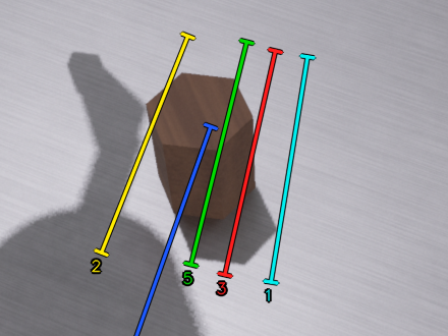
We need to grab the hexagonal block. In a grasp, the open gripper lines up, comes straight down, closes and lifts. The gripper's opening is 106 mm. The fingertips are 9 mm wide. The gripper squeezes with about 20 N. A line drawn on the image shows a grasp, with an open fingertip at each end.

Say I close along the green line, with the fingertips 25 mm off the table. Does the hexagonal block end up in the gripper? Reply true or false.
true
